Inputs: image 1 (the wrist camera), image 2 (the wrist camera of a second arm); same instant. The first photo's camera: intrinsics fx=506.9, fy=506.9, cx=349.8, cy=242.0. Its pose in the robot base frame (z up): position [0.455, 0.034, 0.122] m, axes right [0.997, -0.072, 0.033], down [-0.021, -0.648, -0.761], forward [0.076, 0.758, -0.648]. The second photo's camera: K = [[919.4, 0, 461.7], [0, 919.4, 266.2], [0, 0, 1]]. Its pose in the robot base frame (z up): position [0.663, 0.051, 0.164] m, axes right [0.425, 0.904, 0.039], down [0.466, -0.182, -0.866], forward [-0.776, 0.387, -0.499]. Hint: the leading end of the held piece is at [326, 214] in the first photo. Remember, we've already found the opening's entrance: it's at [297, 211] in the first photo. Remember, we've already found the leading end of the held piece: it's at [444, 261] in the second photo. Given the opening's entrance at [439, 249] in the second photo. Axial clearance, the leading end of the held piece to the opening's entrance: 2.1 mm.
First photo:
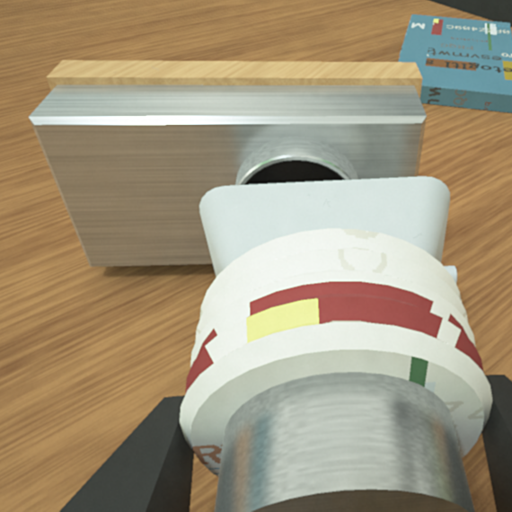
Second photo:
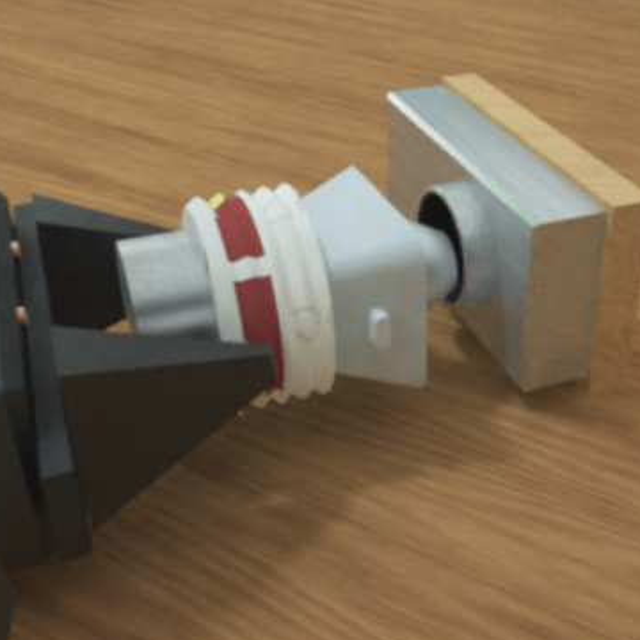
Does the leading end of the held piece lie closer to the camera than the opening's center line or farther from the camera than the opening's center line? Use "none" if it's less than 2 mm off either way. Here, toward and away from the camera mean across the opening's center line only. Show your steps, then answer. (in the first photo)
The first photo: tip at [326, 214], opening at [297, 211]
The second photo: tip at [444, 261], opening at [439, 249]
Let g be the gap along the axis, d the offset away from the first photo's camera, and s the offset to the right in the first photo
s ≈ 8.0 mm
In the first photo it looks 0.6 mm out along the axis: 0.6 g + 0.8 d - 0.04 s = 0.6
In the second photo it looks -0.6 mm out along the axis: 0.93 g + 0.19 d - 0.31 s = -0.6
Solving: g = 2.1 mm, d = -0.4 mm
So: none

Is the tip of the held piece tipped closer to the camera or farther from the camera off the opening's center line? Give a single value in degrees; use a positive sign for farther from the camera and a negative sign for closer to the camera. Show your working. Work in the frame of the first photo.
Tip at [326, 214]
50 mm back along its center line: [335, 362]
If it were straight, that would be at [335, 362]
The difference has a component of 0.0 px farther from the camera
At about 2.98 px/mm, that's 0.0 / 2.98 = 0.0 mm
Its back end leans asin(0.0 / 50) = 0° that way
So: 0
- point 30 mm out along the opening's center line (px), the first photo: [297, 287]
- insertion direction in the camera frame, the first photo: [-0.07, -0.65, 0.76]
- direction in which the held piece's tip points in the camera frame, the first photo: [-0.07, -0.65, 0.76]
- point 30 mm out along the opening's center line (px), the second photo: [340, 267]
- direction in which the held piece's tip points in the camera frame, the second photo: [0.90, -0.18, 0.39]
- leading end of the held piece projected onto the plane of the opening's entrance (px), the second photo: [451, 260]
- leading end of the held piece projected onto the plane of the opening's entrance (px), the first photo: [326, 209]
